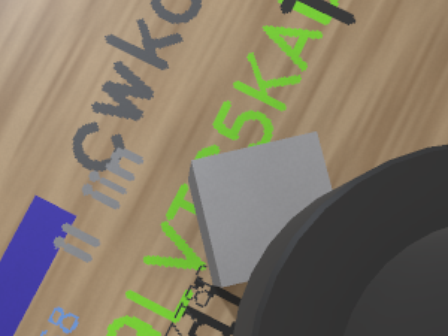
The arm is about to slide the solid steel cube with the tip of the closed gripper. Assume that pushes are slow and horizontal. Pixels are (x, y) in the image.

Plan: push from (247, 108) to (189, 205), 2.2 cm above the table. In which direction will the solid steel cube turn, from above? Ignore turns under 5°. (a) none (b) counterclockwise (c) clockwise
b
